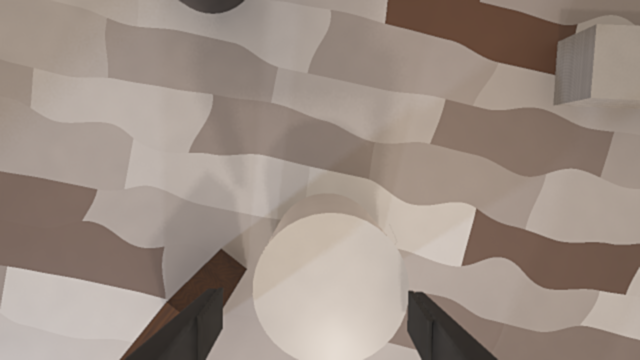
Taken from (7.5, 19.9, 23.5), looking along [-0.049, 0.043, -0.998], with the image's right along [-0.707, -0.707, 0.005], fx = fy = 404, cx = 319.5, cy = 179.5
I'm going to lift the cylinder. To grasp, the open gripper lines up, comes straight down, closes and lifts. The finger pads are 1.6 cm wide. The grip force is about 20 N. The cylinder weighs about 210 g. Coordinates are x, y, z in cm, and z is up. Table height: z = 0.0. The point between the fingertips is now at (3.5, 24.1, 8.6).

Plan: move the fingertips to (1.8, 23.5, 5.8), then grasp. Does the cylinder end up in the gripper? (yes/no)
no

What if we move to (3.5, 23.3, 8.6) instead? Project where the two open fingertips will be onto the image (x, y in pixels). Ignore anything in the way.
(238, 293) and (422, 296)
